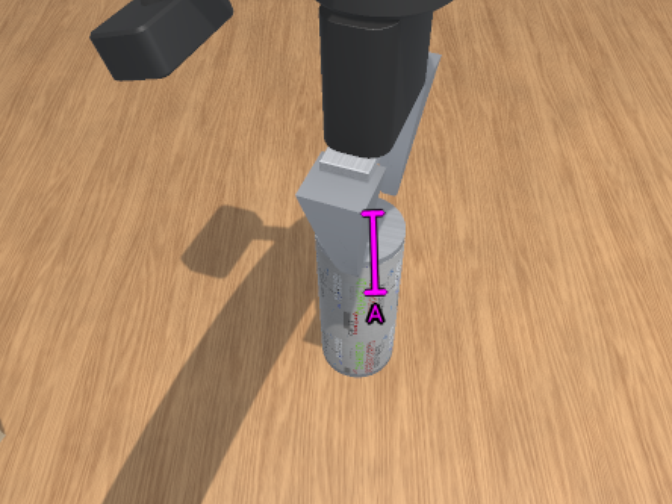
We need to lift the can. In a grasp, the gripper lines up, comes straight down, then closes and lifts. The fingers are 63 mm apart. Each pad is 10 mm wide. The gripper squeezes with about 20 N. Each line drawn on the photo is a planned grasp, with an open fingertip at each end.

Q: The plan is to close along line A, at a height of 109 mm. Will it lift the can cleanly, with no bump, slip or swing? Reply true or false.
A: true
